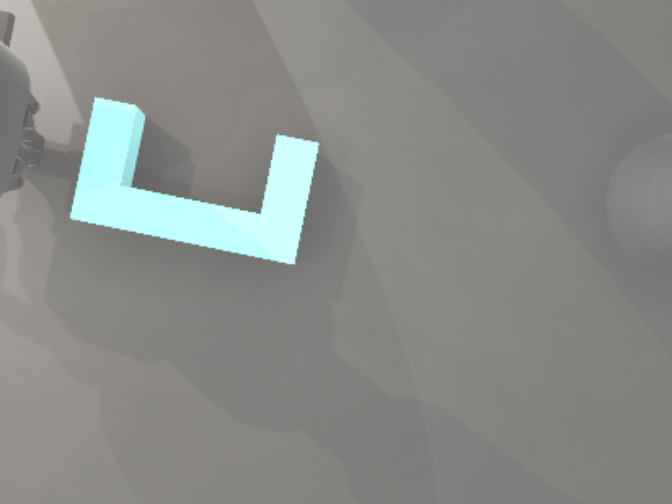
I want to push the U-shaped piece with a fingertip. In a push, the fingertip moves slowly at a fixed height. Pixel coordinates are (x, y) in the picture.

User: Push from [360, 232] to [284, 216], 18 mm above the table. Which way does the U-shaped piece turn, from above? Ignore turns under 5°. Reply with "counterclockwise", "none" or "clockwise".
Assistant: none

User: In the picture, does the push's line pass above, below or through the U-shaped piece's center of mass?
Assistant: Through it

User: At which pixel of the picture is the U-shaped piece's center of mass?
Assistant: [193, 197]
